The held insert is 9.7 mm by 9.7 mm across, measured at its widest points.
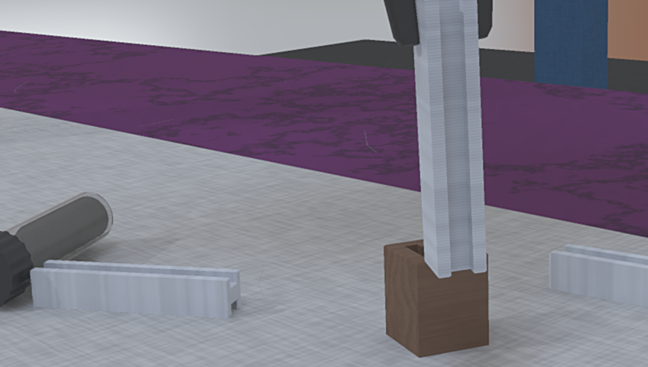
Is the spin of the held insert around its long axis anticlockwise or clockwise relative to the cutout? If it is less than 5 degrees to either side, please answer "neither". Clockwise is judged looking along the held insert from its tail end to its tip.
clockwise
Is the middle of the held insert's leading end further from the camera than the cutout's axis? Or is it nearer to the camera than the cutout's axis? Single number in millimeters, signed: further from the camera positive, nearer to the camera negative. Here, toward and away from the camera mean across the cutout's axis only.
-37.4
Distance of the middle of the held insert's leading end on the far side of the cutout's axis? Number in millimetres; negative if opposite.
-37.4
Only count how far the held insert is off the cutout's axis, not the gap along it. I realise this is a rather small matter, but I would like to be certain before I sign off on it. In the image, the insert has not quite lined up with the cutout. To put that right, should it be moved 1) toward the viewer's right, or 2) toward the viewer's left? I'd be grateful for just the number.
2
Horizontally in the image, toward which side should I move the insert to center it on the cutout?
The left.
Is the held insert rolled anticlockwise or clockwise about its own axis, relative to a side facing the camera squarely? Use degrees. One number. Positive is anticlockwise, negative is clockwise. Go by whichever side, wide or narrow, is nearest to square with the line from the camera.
+16
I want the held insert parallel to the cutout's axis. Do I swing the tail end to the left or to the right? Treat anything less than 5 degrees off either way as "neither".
neither
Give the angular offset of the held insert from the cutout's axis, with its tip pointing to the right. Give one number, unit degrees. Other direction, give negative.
+2
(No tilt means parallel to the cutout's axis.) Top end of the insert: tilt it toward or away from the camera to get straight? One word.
away
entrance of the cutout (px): (434, 248)
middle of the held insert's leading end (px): (455, 267)
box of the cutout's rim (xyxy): [406, 240, 463, 256]
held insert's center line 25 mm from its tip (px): (449, 144)
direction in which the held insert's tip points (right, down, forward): [0.07, 0.96, 0.29]
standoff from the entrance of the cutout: 6.8 mm
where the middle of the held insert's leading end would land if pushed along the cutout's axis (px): (455, 300)
